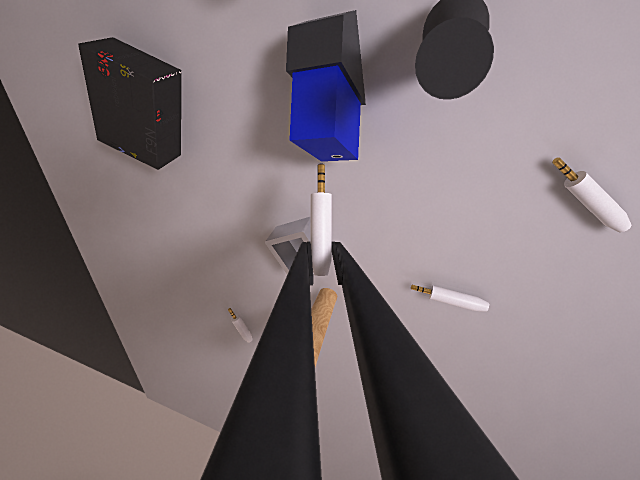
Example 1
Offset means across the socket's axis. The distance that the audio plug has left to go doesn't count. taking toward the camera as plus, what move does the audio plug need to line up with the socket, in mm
-12.1 mm

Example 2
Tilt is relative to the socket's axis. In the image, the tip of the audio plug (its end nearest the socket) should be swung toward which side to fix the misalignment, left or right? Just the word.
right

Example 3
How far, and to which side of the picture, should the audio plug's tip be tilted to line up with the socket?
3° to the right

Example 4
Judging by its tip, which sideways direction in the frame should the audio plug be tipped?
Right

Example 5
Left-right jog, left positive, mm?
-7.3 mm
